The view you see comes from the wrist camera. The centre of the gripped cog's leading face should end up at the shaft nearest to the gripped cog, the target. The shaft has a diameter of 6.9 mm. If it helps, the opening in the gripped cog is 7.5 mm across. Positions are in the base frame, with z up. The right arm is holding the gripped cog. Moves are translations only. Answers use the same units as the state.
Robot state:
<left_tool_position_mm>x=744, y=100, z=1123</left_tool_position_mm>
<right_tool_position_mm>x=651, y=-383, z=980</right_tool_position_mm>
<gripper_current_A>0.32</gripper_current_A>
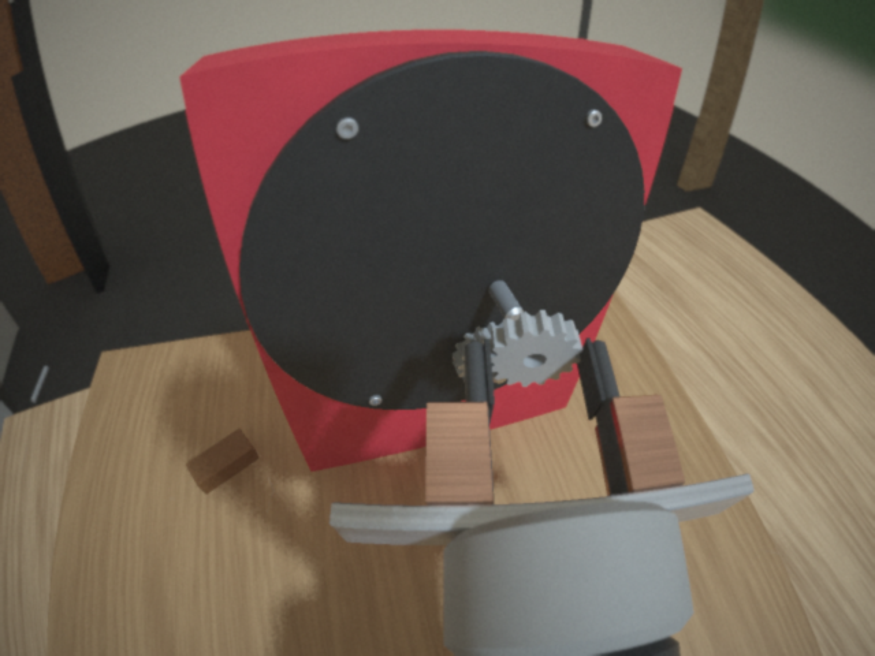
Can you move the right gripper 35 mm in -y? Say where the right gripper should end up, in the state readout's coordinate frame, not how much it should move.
x=651, y=-418, z=980
